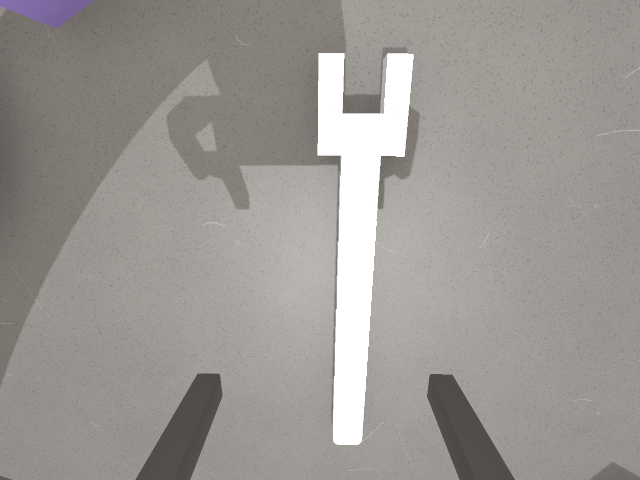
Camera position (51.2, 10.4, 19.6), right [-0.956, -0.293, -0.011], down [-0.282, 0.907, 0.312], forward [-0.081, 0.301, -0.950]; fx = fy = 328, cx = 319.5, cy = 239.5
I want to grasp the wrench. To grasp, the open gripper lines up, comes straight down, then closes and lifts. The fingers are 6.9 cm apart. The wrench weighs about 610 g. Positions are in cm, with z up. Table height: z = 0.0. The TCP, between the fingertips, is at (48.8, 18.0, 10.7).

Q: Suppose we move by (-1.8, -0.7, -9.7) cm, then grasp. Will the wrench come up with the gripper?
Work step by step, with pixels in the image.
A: Open fingertips: (299, 267) and (411, 267)
Their height above the table: 1.0 cm
Way in: clear.
The fingers overlap it by 0.3 cm from their tips.
Width at the pads: 2.1 cm
Once gripped, the pads press on it head-on.
Weight: about 610 g
Center of mass: (354, 266), 0.0 cm horizontally from the middle of where it's gripped
The pads can hold that.
Answer: Yes.
